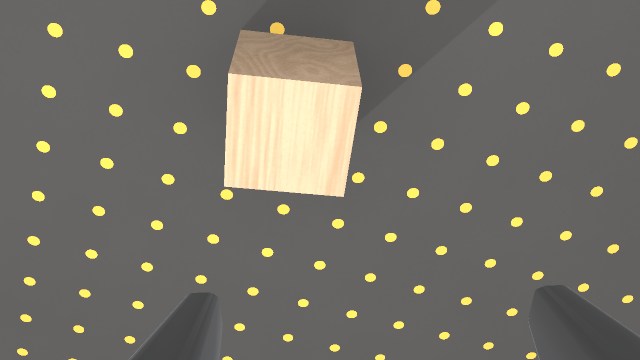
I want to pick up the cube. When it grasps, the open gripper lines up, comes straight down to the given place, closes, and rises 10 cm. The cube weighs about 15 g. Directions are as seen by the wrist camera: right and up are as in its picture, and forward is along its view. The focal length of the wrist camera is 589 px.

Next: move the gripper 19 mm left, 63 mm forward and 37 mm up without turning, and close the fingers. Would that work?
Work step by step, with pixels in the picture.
Open fingertips: [189, 122] and [376, 119]
Their height above the table: 6 mm
Way in: clear.
The fingers overlap it by 23 mm from their tips.
Width at the pads: 30 mm
Once gripped, the pads press on it head-on.
Weight: about 15 g
Center of mass: [291, 111], 7 mm horizontally from the middle of where it's gripped
The pads can hold that.
Answer: Yes.

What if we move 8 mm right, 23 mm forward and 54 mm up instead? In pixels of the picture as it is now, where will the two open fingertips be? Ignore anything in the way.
[282, 13] and [532, 9]

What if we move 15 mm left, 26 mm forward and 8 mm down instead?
[169, 322] and [414, 317]

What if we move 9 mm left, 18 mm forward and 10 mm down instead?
[188, 341] and [449, 335]

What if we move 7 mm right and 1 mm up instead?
[265, 307] and [576, 301]
